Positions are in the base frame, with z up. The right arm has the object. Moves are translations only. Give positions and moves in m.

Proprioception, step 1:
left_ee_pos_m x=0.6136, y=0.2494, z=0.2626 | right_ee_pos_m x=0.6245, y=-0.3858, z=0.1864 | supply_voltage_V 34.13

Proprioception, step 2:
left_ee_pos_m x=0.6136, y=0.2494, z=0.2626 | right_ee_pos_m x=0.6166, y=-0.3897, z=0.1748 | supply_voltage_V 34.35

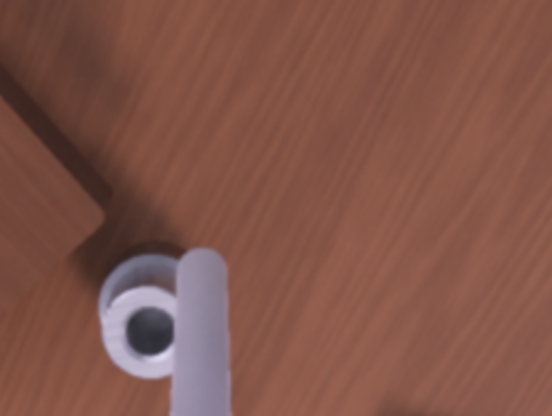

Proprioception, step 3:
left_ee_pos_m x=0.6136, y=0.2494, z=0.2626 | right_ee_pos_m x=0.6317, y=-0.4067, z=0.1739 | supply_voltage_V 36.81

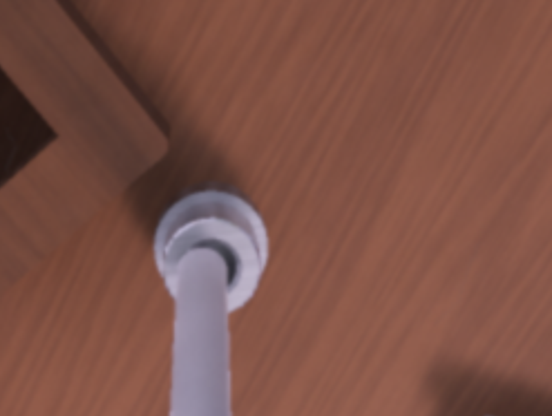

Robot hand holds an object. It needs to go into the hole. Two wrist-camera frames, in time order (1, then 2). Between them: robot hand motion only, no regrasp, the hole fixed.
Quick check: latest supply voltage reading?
36.81 V
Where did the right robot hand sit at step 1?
x=0.6245, y=-0.3858, z=0.1864
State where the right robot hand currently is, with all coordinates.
x=0.6317, y=-0.4067, z=0.1739
